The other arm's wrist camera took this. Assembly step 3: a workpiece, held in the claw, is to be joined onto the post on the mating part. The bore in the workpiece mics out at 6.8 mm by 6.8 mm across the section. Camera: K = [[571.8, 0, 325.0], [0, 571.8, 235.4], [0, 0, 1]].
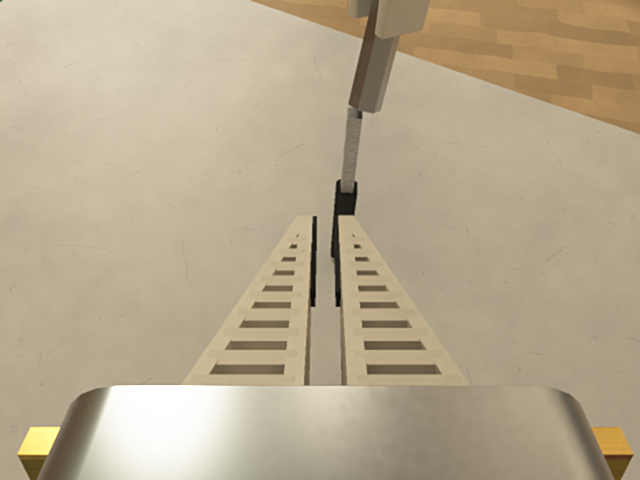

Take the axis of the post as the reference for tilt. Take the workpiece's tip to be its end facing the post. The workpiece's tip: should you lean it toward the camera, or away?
away
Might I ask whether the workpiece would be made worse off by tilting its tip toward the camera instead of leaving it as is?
Yes
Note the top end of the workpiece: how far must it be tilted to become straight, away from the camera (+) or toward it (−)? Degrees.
-31°
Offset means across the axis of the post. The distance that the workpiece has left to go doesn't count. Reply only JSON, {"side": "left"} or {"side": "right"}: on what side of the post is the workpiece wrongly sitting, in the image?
{"side": "right"}
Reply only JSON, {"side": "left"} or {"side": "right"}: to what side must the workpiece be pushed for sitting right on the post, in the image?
{"side": "left"}
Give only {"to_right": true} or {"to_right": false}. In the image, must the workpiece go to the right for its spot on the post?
{"to_right": false}
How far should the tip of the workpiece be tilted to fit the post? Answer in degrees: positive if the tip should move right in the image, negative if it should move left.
+7°
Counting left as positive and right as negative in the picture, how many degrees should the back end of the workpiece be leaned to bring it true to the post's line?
7°
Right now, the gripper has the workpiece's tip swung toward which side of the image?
Left
